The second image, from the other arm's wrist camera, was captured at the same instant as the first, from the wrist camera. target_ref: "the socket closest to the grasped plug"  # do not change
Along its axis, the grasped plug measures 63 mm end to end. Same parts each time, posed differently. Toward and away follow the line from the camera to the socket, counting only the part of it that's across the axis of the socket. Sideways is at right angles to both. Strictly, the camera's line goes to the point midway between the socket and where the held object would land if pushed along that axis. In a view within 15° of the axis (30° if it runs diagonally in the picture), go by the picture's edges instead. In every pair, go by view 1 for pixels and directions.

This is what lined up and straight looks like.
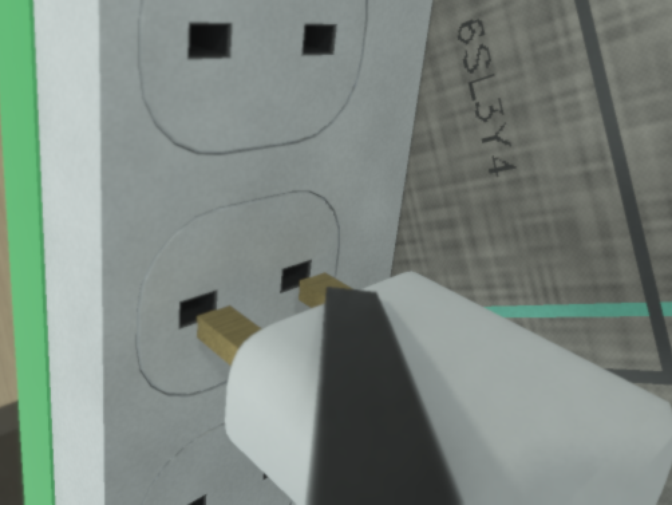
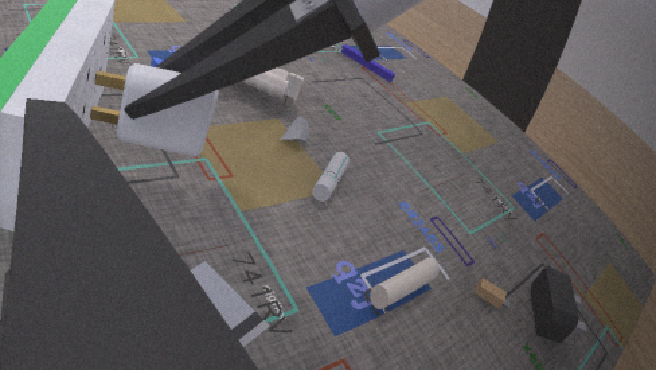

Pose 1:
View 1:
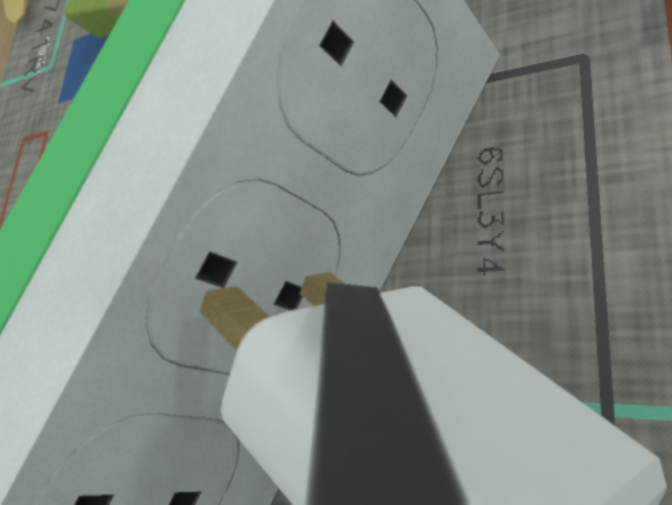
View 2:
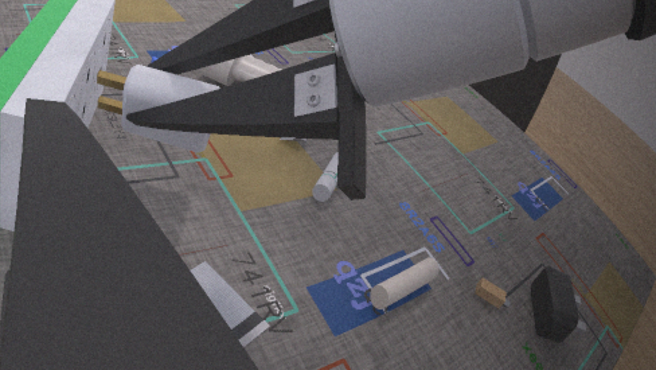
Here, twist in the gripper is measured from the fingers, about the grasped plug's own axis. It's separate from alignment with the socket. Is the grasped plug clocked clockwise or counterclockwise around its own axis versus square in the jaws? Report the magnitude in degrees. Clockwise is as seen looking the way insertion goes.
Clockwise, 9 deg
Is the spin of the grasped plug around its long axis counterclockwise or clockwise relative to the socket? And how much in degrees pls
Counterclockwise, 23 deg
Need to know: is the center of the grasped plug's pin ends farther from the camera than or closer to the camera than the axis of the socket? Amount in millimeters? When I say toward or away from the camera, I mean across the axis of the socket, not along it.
Closer, 3.5 mm
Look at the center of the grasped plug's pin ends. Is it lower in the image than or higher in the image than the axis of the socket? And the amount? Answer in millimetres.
Higher, 0.6 mm
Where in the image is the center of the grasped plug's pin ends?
(268, 288)
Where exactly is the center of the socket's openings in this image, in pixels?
(256, 284)
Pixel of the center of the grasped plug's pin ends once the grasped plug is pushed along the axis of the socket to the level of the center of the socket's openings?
(247, 274)
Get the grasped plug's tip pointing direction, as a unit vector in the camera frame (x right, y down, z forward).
[-0.64, -0.43, 0.64]

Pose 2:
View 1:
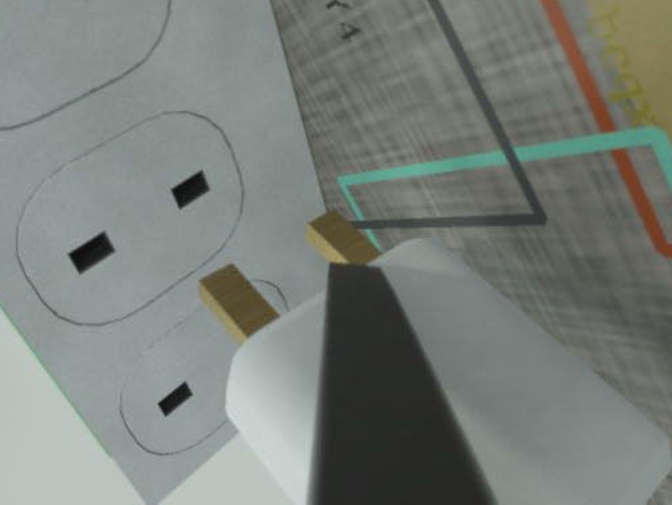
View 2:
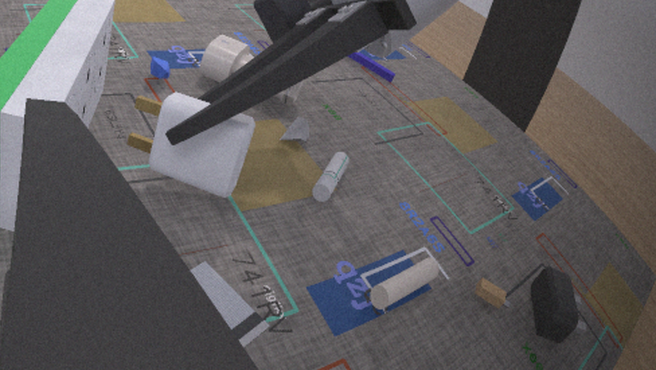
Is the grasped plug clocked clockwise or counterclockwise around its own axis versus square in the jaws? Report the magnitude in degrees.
Counterclockwise, 15 deg
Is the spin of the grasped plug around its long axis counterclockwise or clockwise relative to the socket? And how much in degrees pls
Clockwise, 10 deg
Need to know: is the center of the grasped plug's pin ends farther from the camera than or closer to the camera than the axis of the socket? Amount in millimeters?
Farther, 4.4 mm
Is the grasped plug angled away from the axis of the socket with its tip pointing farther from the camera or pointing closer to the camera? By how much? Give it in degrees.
Closer, 15 deg
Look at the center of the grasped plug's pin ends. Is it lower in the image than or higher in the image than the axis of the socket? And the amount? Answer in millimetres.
Higher, 9.0 mm
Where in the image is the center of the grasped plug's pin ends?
(268, 248)
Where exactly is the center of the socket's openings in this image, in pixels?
(143, 219)
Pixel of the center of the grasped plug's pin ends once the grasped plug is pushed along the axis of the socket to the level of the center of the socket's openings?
(187, 193)
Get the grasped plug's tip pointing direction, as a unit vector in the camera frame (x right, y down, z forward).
[-0.65, -0.58, 0.50]

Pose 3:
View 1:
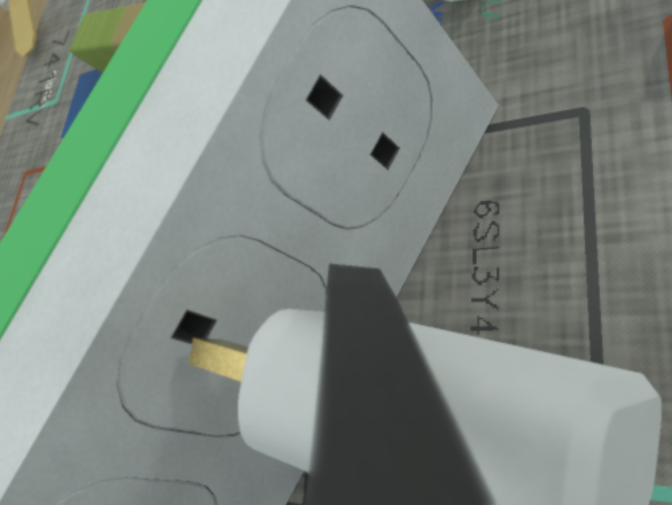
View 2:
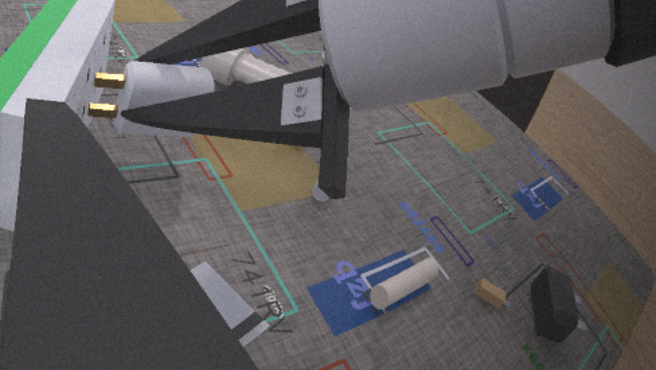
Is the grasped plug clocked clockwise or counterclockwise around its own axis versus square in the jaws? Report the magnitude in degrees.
Clockwise, 24 deg
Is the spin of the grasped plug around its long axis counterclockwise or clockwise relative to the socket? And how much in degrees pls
Counterclockwise, 10 deg
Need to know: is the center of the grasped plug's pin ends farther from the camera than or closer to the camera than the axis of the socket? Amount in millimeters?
Farther, 0.2 mm
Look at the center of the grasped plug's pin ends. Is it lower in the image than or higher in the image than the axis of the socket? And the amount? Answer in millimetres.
0.0 mm
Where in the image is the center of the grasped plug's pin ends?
(247, 350)
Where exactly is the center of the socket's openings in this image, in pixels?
(237, 342)
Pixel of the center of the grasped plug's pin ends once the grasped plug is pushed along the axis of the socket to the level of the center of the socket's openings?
(237, 342)
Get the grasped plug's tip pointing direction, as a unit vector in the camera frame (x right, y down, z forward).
[-0.80, -0.07, 0.59]
